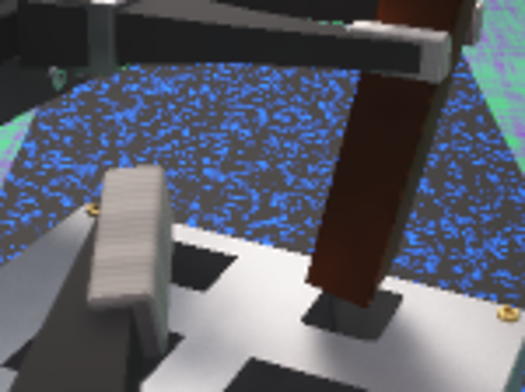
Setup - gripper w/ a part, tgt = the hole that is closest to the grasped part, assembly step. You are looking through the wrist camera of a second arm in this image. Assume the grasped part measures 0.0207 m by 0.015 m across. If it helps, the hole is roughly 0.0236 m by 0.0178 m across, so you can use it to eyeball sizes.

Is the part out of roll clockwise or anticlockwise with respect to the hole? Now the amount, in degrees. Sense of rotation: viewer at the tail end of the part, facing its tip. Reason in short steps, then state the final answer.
Across its tip, its midline runs from (320, 257) to (382, 283)
Matched to the hole, that would run from (320, 257) to (382, 283)
So it's rolled about 0°
Final answer: 0°
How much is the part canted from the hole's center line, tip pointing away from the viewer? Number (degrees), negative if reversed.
11
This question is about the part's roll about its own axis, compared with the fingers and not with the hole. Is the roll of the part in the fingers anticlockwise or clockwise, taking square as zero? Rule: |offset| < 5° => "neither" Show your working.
Across its tip, its midline runs from (320, 257) to (382, 283)
Square in the fingers, that would run from (320, 257) to (381, 284)
So it's rolled about 1° anticlockwise
Final answer: neither
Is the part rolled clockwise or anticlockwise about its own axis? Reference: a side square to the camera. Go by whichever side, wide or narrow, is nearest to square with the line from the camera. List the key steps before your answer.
Across its tip, its midline runs from (320, 257) to (382, 283)
Square to the camera, that would run from (318, 261) to (383, 280)
So it's rolled about 9° clockwise
Final answer: clockwise
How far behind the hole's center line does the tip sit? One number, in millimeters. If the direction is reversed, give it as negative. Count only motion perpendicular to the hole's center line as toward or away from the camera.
2.5
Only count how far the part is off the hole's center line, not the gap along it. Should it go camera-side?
Yes.
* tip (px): (350, 270)
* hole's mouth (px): (353, 308)
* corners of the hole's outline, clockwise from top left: (332, 276), (406, 295), (376, 344), (297, 323)
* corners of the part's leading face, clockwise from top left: (335, 233), (396, 258), (366, 311), (303, 283)
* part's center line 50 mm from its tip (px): (405, 83)
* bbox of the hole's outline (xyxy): [297, 276, 406, 344]
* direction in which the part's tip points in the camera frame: [-0.18, 0.80, 0.57]
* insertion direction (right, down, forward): [-0.07, 0.92, 0.39]
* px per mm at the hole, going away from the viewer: 2.3
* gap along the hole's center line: 8.0 mm
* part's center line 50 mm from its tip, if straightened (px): (374, 57)
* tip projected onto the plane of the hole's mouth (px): (347, 302)
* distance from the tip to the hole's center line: 2.9 mm
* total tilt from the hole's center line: 14°
